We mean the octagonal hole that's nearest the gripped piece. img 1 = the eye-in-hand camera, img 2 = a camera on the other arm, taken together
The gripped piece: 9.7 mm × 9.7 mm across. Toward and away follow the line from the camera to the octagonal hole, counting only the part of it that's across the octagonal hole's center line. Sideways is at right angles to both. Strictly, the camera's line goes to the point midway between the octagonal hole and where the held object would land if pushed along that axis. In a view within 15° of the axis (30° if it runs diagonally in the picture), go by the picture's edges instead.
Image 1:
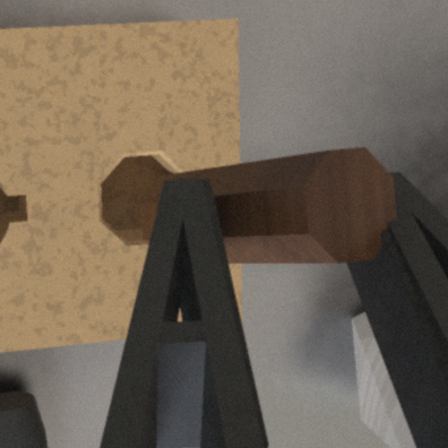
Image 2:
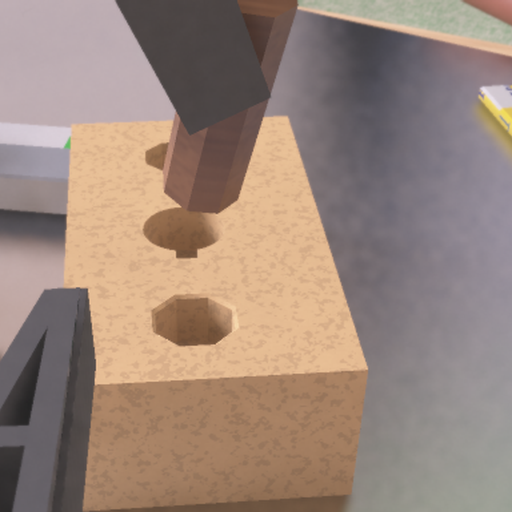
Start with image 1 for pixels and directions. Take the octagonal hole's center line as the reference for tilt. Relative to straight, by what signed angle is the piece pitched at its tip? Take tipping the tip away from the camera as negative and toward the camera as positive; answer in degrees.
+7°
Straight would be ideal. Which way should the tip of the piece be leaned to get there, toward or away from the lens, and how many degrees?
Away from the lens, 7°
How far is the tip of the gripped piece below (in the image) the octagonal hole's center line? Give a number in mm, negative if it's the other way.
0
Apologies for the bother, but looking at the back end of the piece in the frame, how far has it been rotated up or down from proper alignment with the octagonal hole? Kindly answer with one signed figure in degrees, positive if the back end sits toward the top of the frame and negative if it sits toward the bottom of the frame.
+17°
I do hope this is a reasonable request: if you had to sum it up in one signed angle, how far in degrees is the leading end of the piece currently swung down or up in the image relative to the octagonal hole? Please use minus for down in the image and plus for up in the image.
-17°
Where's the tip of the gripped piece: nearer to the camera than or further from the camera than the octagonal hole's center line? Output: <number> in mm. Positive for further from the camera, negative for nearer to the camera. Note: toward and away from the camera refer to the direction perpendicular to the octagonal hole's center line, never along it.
-2
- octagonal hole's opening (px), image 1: (144, 198)
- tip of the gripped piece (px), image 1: (179, 217)
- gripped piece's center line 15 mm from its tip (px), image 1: (257, 212)
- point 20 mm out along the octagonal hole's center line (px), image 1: (188, 225)
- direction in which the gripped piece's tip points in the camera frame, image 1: [-0.45, -0.02, 0.89]
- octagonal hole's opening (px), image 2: (194, 318)
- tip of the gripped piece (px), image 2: (200, 185)
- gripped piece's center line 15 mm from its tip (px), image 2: (224, 93)
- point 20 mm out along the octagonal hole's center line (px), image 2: (193, 194)
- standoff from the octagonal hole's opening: 21 mm
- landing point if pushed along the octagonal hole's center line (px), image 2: (201, 313)
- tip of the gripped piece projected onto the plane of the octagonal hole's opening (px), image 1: (134, 191)
